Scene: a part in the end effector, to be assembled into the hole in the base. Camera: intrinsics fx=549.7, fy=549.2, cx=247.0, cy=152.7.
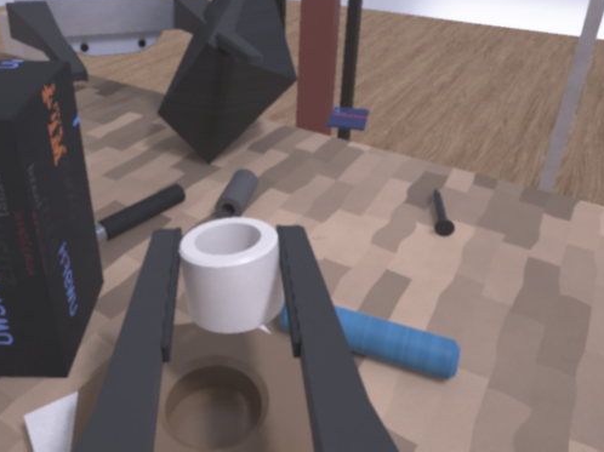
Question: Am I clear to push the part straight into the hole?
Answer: No. Tilt the part's top 6° right and 9° toward the camera, pivoting on its leading end. Shift the part 6.6 mm left and 7.1 mm toward the camera. Then guide it straight in.
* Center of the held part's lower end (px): (236, 302)
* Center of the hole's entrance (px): (213, 399)
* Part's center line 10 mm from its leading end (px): (231, 268)
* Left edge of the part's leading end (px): (189, 308)
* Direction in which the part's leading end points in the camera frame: [0.11, 0.94, 0.32]
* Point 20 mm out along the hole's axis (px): (210, 343)
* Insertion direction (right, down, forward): [0.00, 0.89, 0.46]
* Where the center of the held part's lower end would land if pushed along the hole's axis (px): (237, 375)
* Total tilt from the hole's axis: 10°
